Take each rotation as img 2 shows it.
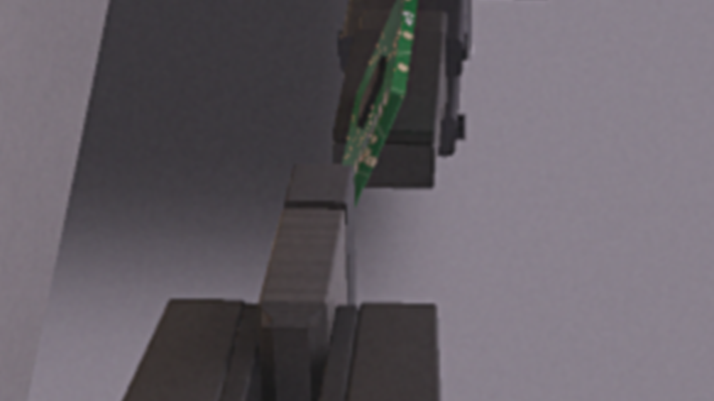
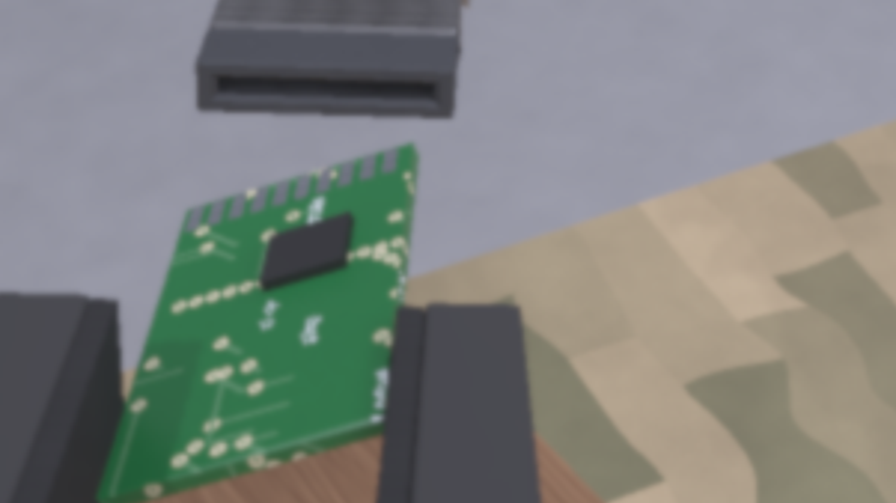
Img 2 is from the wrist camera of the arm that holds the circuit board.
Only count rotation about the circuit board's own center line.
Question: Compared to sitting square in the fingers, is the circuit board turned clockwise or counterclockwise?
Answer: Counterclockwise

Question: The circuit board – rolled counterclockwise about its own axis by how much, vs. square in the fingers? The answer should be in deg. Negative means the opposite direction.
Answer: 21.0
